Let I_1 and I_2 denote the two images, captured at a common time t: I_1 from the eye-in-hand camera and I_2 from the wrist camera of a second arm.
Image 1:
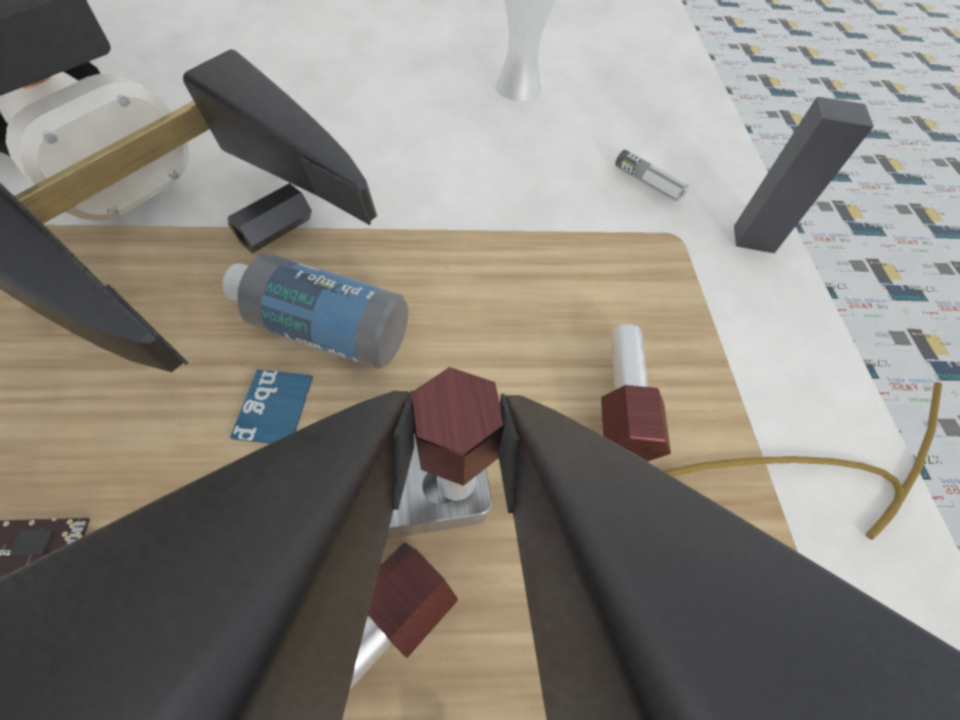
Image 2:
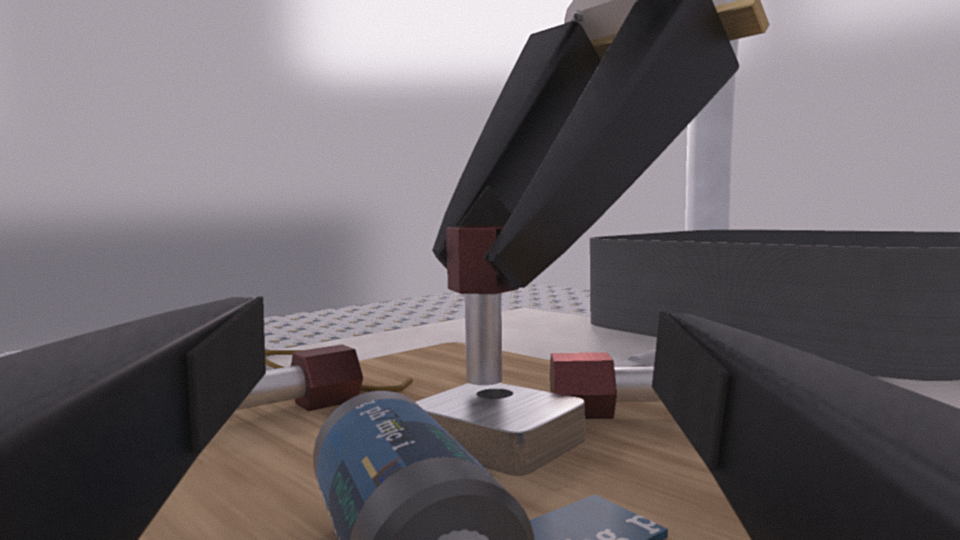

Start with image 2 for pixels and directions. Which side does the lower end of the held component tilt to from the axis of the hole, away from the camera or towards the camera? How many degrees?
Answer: away, 1°

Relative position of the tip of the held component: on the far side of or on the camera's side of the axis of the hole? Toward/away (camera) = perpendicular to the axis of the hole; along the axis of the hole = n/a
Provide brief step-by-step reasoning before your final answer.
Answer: Image 2: lower end at [484, 380], hole at [494, 393]
Image 1: lower end at [456, 481], hole at [441, 485]
Let g be the gap along the axis, d the offset away from image 2's camera, and s the offset to the right in image 2
s ≈ -3.7 mm
In image 2 it looks 4.8 mm out along the axis: 0.96 g + 0.28 d = 4.8
In image 1 it looks 1.0 mm out along the axis: 0.32 g - 0.68 d - 0.66 s = 1.0
Solving: g = 3.9 mm, d = 3.9 mm
Final answer: far side
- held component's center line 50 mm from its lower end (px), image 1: [456, 418]
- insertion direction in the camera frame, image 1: [-0.04, 0.53, 0.85]
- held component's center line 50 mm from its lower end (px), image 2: [482, 242]
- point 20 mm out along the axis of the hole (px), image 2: [493, 338]
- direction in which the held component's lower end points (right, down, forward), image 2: [0.02, 0.99, 0.11]
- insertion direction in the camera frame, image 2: [0.02, 1.00, 0.09]
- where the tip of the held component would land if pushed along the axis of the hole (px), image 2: [484, 390]
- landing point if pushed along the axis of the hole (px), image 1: [456, 485]

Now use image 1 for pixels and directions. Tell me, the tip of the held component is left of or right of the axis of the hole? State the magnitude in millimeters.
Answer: right, 5.4 mm
